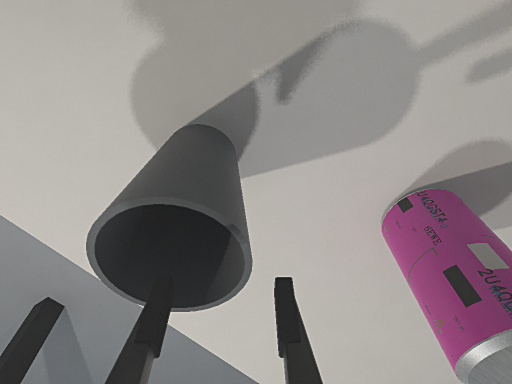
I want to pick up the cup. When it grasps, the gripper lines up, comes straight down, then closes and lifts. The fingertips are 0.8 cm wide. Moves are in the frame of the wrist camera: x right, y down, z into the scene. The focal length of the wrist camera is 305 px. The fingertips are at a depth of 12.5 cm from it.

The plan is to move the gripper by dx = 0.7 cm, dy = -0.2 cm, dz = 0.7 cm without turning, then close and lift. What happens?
The fingers miss it, and close on air.

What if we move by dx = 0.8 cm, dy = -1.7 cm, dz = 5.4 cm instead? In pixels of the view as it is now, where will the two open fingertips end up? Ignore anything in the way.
(212, 227) and (282, 227)

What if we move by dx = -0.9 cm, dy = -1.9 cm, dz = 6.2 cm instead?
(186, 223) and (253, 224)

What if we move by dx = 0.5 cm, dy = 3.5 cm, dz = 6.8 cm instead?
(210, 306) and (275, 306)

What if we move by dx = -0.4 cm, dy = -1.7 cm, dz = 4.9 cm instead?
(190, 228) and (262, 229)
